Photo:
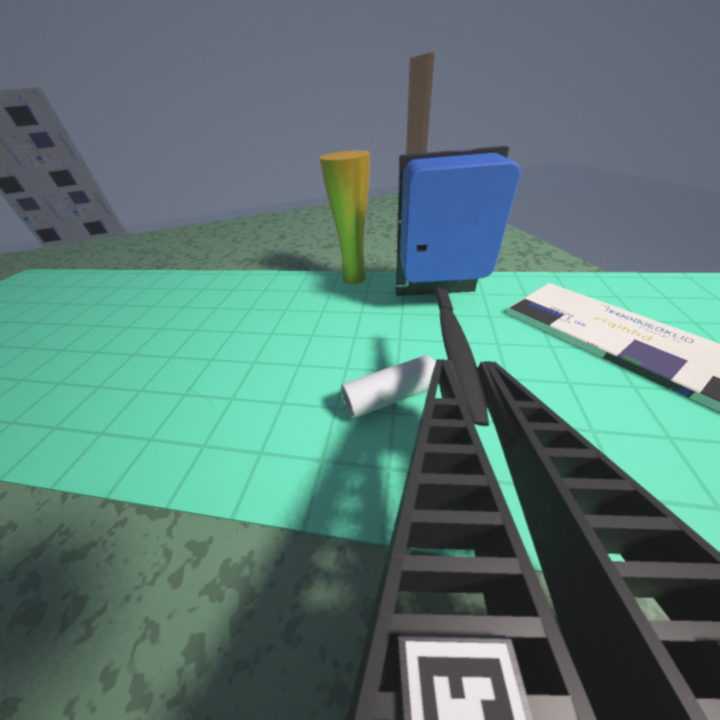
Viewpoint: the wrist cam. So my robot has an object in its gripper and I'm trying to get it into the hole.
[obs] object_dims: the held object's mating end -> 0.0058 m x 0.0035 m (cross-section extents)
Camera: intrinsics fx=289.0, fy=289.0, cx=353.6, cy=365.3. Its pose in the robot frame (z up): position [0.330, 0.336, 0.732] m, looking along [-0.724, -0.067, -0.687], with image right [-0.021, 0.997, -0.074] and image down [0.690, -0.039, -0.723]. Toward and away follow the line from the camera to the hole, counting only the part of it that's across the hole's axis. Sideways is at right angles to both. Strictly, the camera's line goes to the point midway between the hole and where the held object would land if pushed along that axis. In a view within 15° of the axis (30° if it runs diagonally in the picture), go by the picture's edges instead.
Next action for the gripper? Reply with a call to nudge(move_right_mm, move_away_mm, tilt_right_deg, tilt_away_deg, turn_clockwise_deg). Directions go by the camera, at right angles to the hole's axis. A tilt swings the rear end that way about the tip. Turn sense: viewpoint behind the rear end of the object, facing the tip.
nudge(-1.0, -7.3, 2, -2, -20)
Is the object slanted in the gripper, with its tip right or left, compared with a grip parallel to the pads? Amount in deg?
right, 0.9°
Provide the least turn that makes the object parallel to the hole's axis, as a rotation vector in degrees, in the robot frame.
[0, -3, 1]
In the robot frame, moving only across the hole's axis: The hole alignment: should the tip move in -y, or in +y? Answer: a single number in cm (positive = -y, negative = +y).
0.39
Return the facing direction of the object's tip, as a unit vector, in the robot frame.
[-1.00, 0.02, 0.05]
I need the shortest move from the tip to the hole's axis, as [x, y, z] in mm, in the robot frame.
[0.0, -3.9, 6.2]
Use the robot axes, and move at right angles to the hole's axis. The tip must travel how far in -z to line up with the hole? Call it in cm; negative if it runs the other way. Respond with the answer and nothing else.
-0.62
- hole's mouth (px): (421, 248)
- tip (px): (440, 291)
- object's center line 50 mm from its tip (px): (463, 366)
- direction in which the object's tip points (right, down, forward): [0.03, -0.73, 0.68]
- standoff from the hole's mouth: 3.81 cm
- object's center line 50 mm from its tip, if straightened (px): (467, 361)
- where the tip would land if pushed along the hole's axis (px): (427, 258)
